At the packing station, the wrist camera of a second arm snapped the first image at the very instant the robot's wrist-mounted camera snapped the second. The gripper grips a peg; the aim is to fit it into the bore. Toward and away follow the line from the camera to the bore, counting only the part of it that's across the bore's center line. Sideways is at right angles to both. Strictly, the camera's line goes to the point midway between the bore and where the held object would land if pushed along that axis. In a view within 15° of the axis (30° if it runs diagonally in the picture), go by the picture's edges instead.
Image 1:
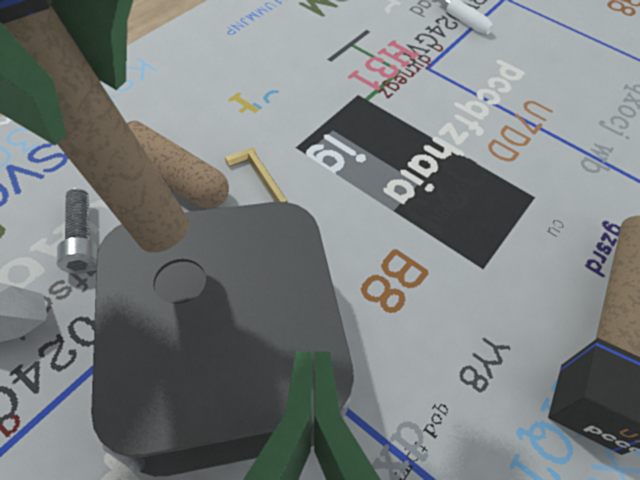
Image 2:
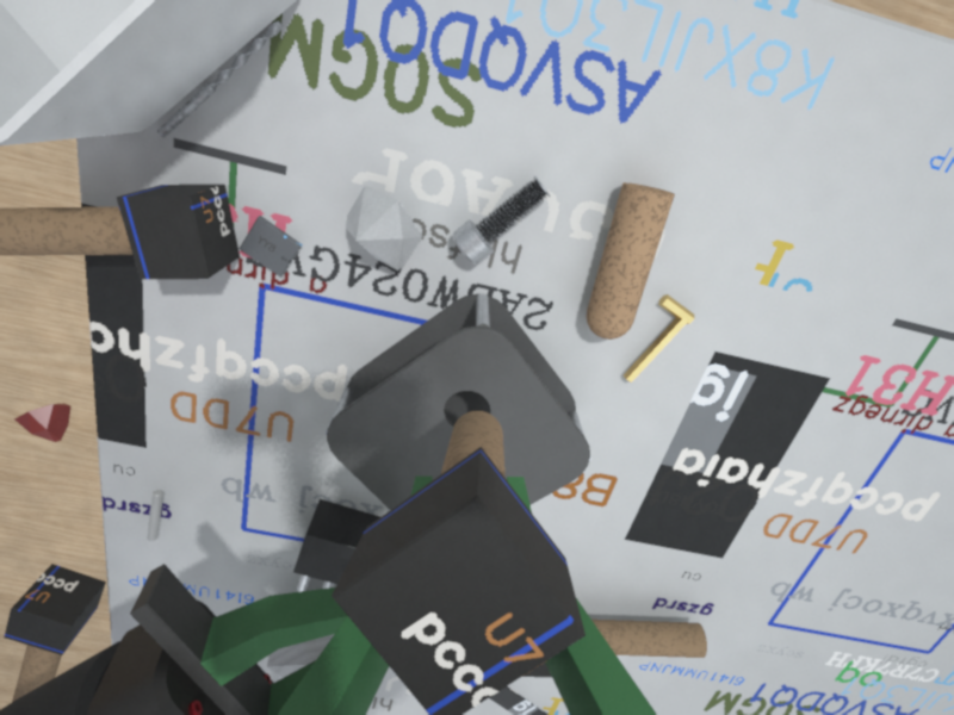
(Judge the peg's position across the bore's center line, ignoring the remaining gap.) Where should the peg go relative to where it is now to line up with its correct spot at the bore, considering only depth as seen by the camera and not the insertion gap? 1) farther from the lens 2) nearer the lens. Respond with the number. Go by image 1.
2

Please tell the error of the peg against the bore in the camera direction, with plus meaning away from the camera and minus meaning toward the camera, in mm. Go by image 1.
+5.8 mm

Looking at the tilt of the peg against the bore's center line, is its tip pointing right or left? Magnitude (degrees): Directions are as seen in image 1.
13 deg right

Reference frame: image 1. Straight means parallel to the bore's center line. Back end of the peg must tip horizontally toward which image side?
Right

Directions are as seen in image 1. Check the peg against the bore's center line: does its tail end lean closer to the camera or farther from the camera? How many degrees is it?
12 deg farther

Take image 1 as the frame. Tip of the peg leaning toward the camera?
Yes
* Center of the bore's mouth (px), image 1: (179, 280)
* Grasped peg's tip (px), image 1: (163, 230)
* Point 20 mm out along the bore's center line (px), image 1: (169, 250)
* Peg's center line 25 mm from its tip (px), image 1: (122, 174)
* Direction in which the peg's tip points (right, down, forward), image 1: [0.22, 0.61, 0.76]
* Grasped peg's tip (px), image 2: (477, 435)
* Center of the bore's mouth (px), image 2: (467, 411)
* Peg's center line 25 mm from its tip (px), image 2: (475, 459)
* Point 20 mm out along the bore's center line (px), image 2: (466, 440)
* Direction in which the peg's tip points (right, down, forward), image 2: [0.03, -0.14, 0.99]
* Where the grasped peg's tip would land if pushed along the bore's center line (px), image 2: (477, 401)
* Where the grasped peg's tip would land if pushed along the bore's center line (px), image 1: (175, 267)
